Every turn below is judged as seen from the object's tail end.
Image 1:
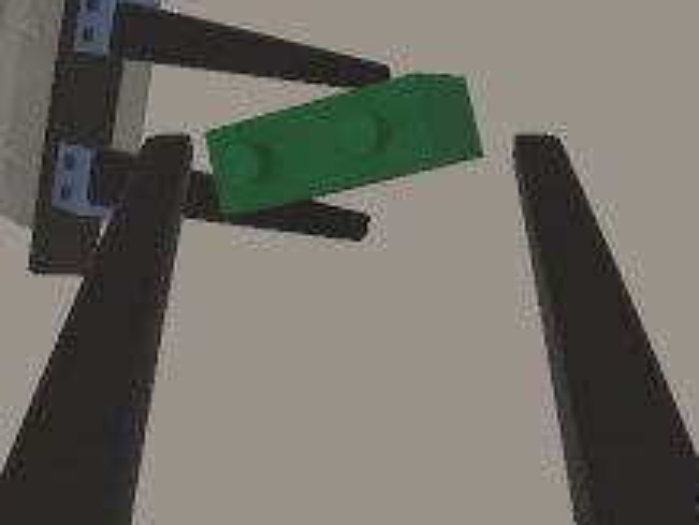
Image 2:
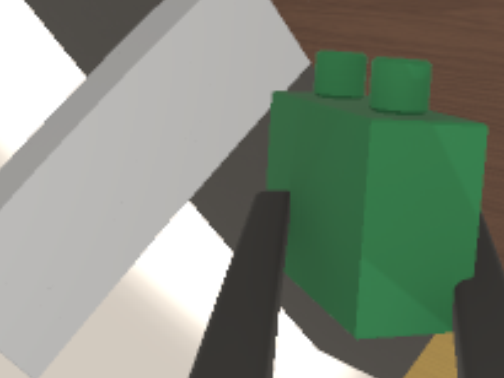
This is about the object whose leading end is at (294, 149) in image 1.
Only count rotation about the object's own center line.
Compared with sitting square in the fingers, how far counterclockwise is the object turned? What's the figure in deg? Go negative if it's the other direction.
-22
